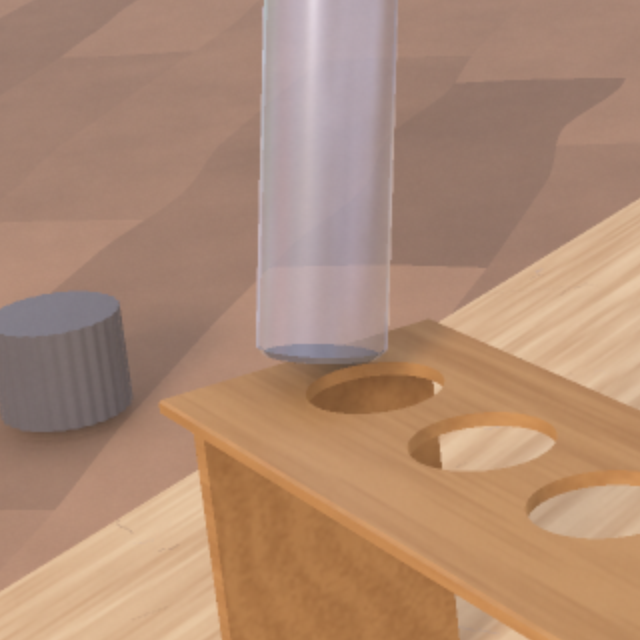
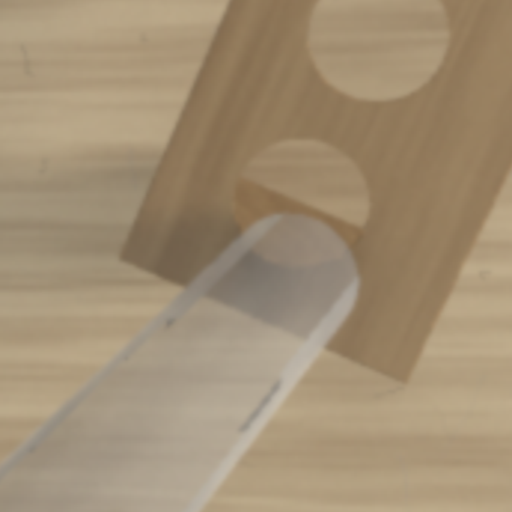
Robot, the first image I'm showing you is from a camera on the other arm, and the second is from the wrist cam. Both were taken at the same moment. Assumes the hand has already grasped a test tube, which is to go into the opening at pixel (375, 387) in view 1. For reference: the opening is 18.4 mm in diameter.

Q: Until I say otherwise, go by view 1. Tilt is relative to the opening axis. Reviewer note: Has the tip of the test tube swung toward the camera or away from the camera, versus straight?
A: The tip has swung 10° toward the camera.

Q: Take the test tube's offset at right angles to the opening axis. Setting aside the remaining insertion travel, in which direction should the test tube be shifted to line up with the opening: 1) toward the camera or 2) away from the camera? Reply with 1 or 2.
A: 1

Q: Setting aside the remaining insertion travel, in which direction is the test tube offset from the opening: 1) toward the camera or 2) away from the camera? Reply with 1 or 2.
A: 2

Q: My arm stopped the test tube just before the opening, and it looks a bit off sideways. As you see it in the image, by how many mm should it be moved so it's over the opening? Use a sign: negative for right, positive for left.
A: -6.5 mm

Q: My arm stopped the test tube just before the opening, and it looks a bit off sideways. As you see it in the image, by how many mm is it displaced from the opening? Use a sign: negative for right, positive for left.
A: +6.5 mm

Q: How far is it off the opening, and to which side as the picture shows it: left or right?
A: 6.5 mm to the left

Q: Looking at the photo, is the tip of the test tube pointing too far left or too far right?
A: It's pointing too far left.
